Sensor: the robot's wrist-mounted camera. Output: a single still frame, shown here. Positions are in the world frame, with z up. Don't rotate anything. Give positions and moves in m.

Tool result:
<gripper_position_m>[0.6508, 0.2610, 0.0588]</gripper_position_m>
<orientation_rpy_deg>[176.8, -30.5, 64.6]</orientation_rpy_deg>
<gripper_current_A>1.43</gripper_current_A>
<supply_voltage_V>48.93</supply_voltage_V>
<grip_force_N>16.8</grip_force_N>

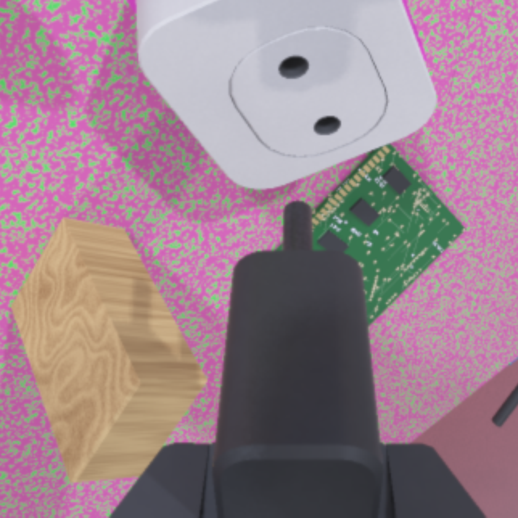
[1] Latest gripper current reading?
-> 1.43 A

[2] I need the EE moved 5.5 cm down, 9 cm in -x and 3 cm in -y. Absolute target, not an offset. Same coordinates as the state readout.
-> [0.5608, 0.2310, 0.0038]
